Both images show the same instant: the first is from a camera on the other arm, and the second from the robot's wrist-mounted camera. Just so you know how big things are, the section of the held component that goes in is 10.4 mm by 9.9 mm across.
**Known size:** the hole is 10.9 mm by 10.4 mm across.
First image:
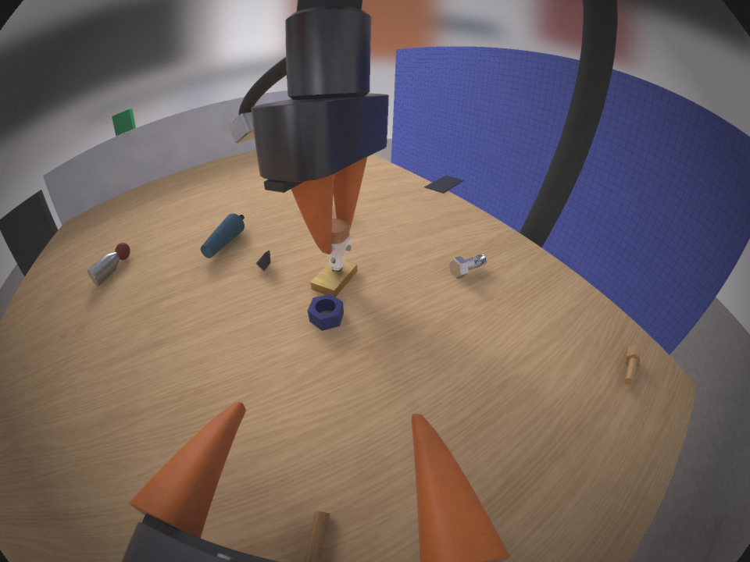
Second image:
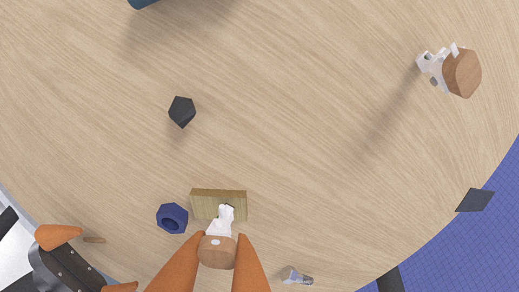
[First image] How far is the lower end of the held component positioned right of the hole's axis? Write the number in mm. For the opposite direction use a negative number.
0.0
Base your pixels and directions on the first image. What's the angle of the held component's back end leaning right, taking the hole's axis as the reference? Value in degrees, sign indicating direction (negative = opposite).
0.0
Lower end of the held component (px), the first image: [337, 267]
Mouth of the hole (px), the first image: [337, 268]
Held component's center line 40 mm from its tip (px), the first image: [334, 231]
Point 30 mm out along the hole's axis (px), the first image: [335, 241]
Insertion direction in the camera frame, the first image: [-0.02, 0.74, 0.67]
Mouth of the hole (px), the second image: [227, 208]
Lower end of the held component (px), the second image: [227, 209]
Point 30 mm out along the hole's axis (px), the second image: [220, 239]
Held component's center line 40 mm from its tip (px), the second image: [218, 252]
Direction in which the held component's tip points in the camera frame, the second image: [0.03, -0.45, 0.89]
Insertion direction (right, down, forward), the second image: [0.03, -0.45, 0.89]
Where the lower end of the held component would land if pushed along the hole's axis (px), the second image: [227, 208]
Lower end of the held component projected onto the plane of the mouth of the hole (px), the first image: [337, 268]
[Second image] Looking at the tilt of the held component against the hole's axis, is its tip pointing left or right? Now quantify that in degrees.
0.0 deg
